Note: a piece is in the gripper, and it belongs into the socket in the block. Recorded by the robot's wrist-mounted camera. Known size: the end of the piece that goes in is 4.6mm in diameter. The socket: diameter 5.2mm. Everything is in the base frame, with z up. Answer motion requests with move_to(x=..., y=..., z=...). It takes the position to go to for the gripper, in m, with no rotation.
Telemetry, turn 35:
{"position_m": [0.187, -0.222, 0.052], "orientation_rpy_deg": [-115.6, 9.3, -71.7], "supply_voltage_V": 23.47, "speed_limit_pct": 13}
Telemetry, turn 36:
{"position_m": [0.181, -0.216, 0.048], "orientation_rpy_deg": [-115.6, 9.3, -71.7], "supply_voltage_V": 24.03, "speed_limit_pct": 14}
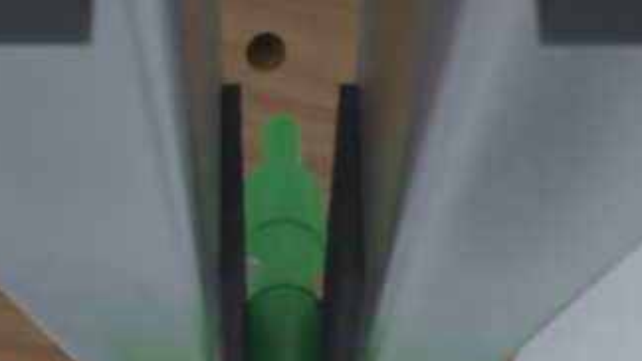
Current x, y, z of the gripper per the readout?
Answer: [0.181, -0.216, 0.048]
